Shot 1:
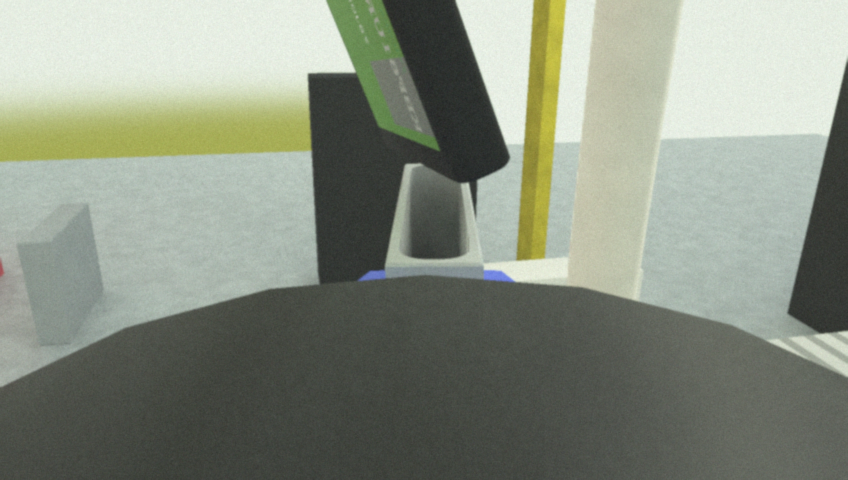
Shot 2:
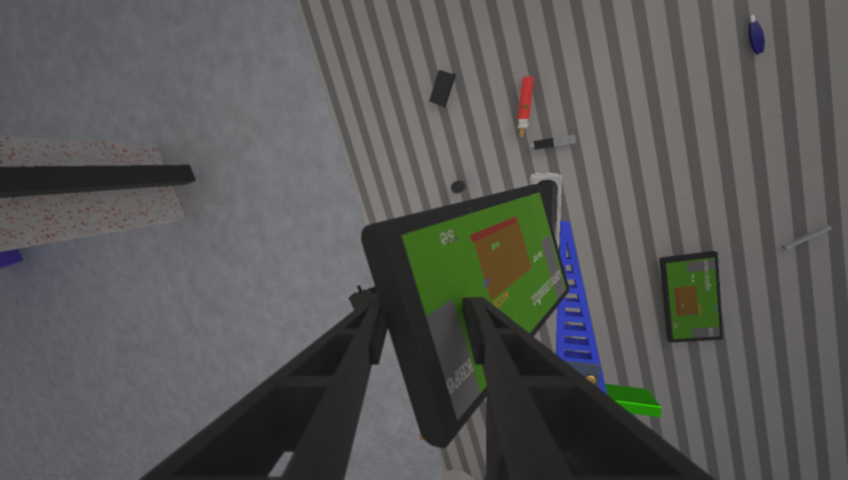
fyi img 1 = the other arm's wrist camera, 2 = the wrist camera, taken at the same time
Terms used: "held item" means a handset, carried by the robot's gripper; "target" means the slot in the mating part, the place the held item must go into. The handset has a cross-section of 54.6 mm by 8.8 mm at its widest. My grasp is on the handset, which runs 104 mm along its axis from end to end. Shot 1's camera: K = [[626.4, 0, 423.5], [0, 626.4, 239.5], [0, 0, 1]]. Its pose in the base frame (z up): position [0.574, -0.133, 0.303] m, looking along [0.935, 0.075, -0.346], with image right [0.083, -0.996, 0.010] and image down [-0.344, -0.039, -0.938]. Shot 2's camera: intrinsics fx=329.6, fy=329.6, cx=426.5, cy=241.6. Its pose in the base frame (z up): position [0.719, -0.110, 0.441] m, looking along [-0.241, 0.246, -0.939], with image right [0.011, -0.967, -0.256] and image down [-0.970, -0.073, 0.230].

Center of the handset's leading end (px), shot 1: (436, 152)
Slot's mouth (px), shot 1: (434, 201)
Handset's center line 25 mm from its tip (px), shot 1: (382, 12)
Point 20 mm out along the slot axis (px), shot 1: (433, 88)
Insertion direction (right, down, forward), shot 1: [0.01, 0.94, 0.35]
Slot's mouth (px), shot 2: (544, 236)
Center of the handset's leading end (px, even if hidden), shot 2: (546, 240)
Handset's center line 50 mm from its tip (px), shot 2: (502, 270)
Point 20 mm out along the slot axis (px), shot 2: (547, 246)
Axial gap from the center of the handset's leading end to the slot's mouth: 9 mm
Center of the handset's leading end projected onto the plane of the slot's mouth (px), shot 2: (545, 236)
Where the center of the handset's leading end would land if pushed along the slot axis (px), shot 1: (437, 200)

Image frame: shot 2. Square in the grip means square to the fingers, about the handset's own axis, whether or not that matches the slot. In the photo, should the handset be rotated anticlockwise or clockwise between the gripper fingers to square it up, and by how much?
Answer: It should be rotated 21° clockwise between the fingers.

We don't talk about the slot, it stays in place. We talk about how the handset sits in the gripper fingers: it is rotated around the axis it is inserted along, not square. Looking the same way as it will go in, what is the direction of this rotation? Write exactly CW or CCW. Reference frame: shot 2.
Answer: CCW

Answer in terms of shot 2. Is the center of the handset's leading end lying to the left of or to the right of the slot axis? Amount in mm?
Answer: 0 mm

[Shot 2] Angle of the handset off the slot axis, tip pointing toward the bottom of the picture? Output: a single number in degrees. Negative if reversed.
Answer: -2

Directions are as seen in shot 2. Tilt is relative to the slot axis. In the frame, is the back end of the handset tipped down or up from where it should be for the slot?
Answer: down

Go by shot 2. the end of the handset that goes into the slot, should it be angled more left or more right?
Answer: left

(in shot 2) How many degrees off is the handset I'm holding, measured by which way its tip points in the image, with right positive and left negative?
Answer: 20°

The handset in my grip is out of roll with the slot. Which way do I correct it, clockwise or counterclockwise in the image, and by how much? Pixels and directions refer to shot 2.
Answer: Clockwise, by 17°.

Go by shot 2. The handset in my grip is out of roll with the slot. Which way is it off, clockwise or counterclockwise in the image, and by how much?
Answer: Counterclockwise, by 17°.
